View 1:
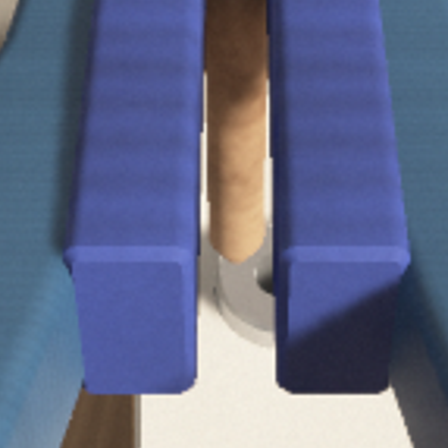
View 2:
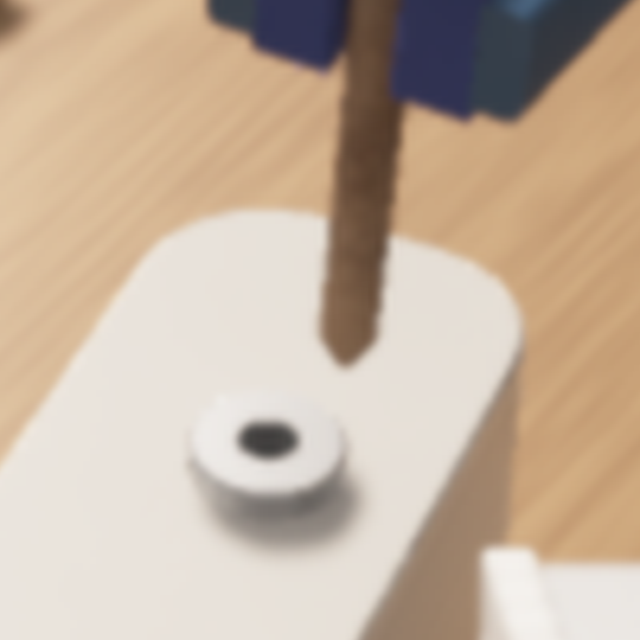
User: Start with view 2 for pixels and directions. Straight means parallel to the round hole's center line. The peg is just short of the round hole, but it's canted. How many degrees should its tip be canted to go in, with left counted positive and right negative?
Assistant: -3°

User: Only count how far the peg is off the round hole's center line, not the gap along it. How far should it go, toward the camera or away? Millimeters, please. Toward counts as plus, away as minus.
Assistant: +1.4 mm

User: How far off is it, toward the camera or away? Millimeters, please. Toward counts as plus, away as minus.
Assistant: -1.4 mm

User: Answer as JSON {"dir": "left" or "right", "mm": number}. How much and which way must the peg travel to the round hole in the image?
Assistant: {"dir": "left", "mm": 5.5}
